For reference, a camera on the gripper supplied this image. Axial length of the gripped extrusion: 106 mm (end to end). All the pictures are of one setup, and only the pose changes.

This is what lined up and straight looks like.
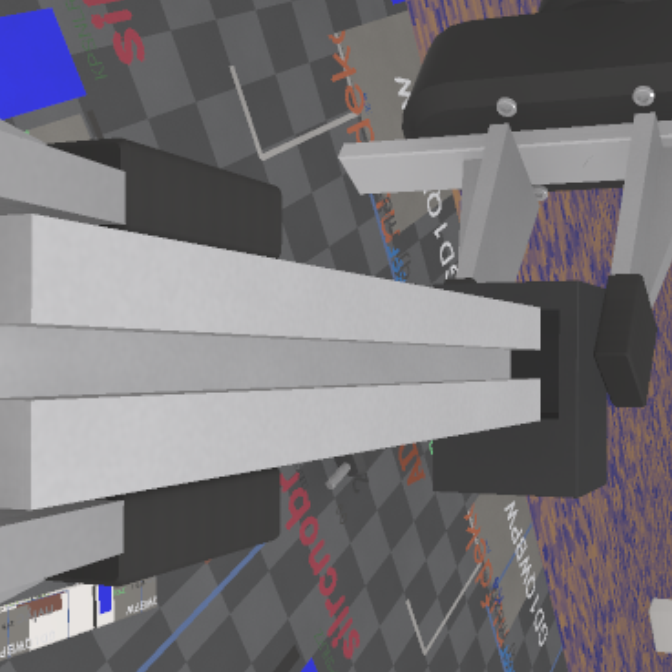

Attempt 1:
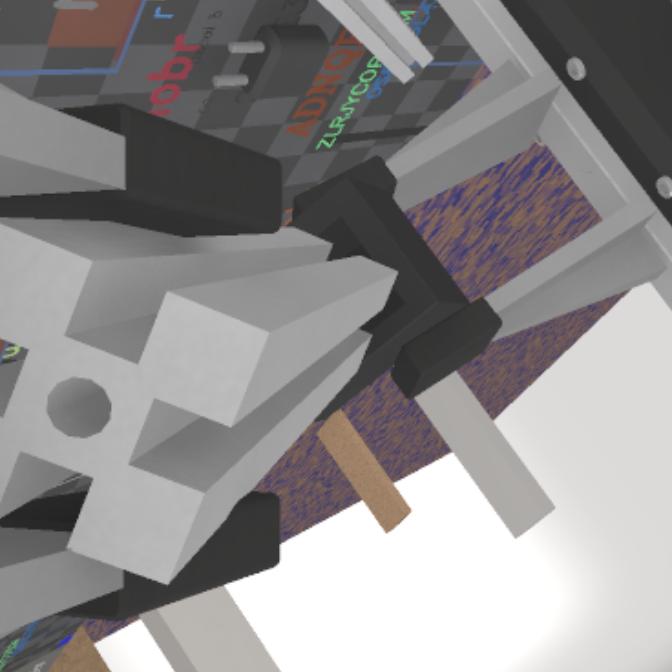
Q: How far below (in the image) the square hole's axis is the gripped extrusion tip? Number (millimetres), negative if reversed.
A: 1.4

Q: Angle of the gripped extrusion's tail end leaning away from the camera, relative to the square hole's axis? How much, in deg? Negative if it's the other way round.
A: -16

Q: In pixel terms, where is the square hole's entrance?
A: (331, 293)

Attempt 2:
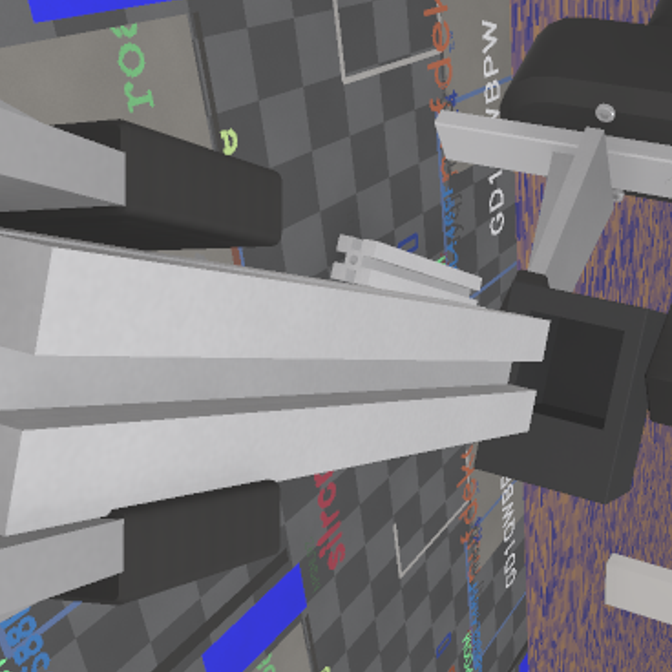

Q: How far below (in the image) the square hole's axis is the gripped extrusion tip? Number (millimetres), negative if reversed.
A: -1.0

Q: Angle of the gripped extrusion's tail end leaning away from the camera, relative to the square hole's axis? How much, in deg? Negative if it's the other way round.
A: 0

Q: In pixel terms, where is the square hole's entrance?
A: (566, 369)

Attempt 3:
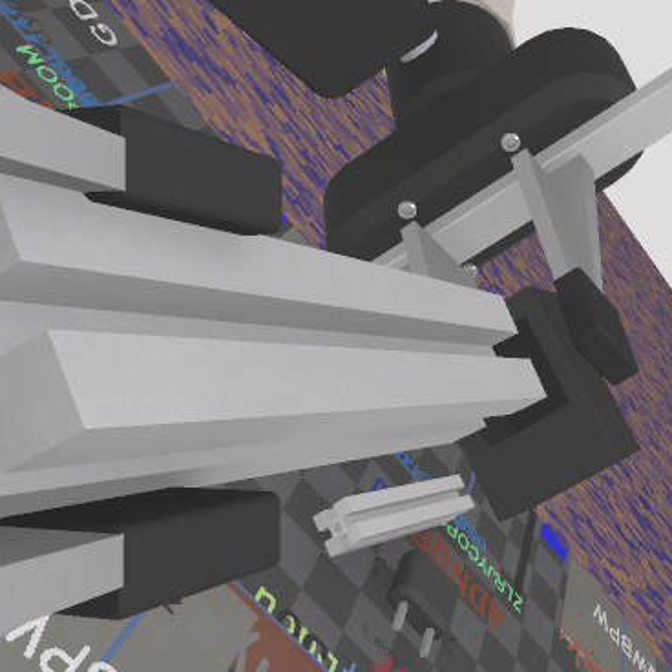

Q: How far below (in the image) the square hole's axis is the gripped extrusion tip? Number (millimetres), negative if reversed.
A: -2.7

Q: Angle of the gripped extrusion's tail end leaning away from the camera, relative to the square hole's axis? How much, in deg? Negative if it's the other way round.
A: -1

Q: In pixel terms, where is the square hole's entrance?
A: (506, 383)

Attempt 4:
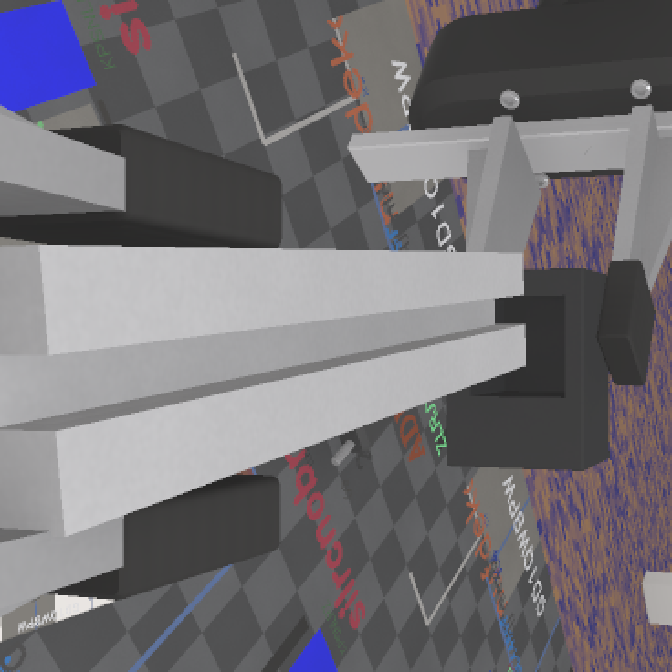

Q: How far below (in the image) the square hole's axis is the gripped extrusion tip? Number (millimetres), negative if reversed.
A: -6.7

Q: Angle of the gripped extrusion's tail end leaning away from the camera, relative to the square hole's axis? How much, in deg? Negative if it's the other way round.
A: -2

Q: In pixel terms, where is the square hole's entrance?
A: (516, 346)

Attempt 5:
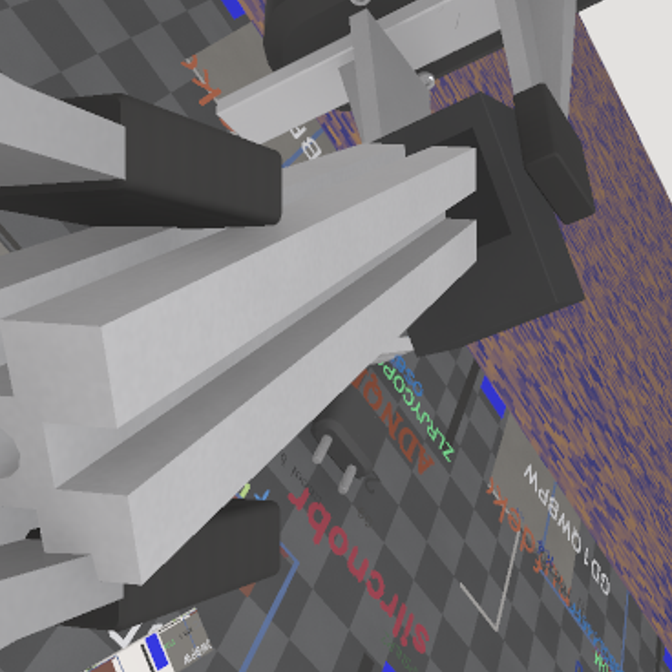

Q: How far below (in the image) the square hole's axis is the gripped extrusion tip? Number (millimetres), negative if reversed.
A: 0.8

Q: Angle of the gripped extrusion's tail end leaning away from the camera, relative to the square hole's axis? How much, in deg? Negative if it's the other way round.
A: -9

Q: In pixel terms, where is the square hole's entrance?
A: (442, 201)
